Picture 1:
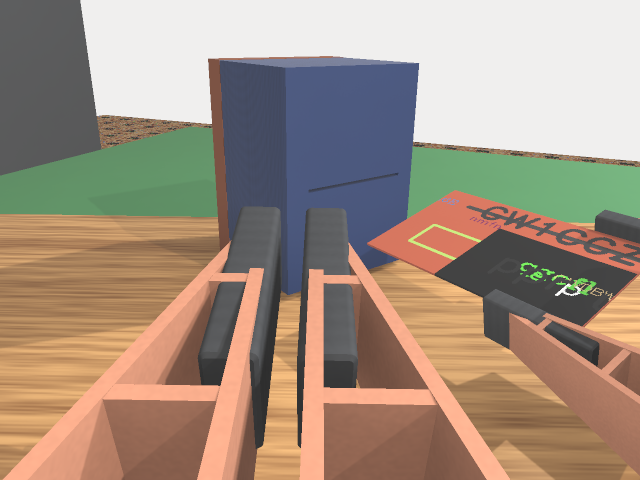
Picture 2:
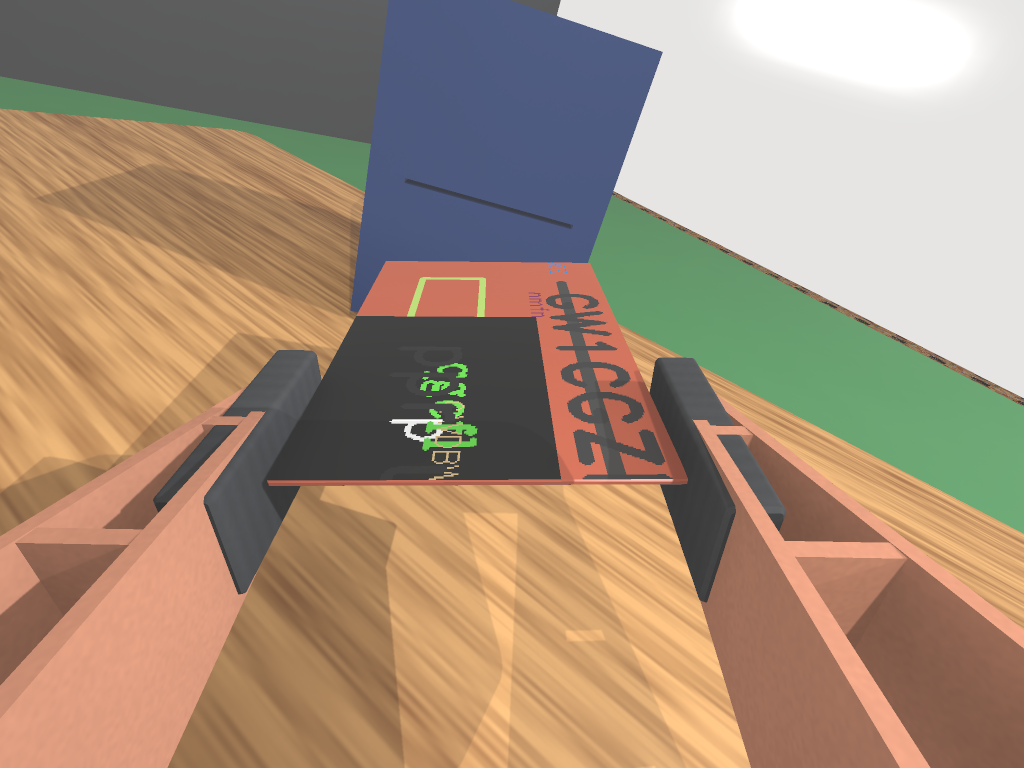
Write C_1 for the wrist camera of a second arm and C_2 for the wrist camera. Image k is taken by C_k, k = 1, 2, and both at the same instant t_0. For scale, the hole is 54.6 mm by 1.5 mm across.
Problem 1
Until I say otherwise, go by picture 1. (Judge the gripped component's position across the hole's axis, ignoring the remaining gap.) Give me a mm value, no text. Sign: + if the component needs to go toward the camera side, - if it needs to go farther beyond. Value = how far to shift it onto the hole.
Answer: 5
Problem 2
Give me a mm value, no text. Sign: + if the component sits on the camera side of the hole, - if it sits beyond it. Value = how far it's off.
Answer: -5
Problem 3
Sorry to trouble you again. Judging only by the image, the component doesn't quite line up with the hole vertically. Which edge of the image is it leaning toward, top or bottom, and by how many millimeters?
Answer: Bottom, 5 mm
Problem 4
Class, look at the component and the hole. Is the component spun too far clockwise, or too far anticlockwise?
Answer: anticlockwise
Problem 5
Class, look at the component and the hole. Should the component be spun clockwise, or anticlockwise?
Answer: clockwise
